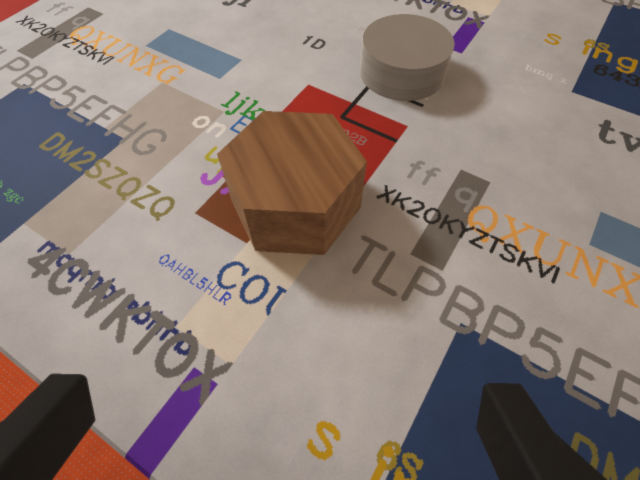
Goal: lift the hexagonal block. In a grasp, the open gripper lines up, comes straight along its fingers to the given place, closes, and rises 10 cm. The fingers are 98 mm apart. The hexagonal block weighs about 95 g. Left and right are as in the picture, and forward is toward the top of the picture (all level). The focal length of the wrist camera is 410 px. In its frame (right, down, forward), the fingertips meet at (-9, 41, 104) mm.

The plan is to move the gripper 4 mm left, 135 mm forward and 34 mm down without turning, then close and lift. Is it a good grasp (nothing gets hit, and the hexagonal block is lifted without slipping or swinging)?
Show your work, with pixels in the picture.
Open fingertips: (195, 123) and (394, 125)
Their height above the table: 55 mm
Way in: clear.
Between the pads: nothing. They close 13 mm to the side of it.
Answer: No

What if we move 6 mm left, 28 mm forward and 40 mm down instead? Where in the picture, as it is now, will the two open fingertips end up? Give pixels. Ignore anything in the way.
(149, 339) and (412, 344)

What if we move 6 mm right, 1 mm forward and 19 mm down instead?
(144, 406) and (477, 414)

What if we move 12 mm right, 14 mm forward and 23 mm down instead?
(178, 364) and (485, 371)
